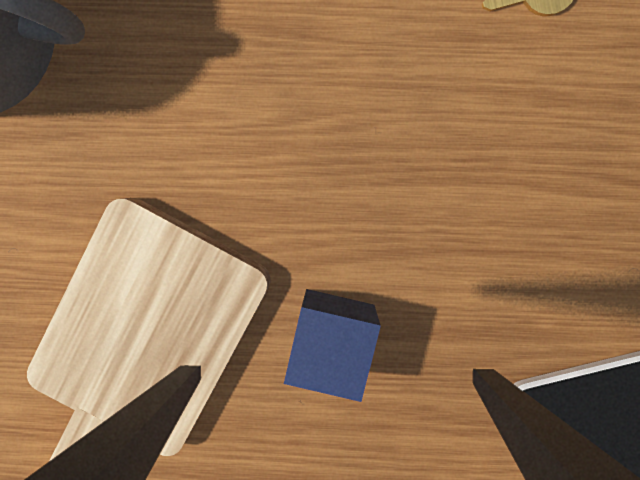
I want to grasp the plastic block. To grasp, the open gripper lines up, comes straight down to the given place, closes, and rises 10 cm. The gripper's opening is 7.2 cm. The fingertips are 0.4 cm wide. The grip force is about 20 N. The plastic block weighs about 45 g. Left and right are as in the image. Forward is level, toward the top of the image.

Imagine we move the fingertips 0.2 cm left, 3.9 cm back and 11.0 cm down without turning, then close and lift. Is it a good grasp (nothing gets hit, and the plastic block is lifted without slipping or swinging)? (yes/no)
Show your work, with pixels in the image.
Open fingertips: [256, 366] and [406, 368]
Their height above the table: 2.2 cm
Way in: clear.
The fingers overlap it by 1.7 cm from their tips.
Width at the pads: 3.7 cm
Once gripped, the pads press on it about 5° from head-on.
Weight: about 45 g
Center of mass: [332, 341], 1.3 cm horizontally from the middle of where it's gripped
The pads can hold that.
Answer: yes
